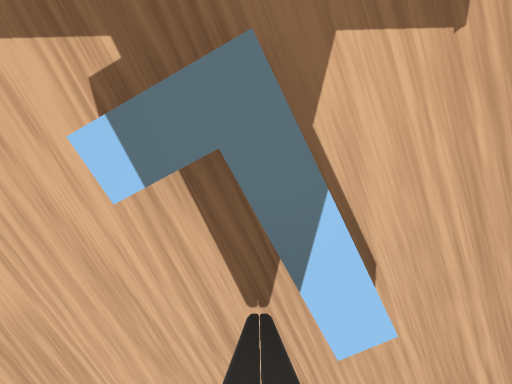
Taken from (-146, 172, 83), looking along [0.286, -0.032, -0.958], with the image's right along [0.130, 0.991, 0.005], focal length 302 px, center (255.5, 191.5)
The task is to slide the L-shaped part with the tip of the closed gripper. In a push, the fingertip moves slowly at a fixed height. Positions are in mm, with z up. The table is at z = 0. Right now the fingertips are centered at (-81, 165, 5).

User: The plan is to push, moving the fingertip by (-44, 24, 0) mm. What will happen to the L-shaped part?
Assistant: It slides, and turns counterclockwise by about 35° (seen from above).

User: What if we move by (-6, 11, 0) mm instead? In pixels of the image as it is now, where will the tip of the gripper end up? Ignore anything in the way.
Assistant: (292, 299)
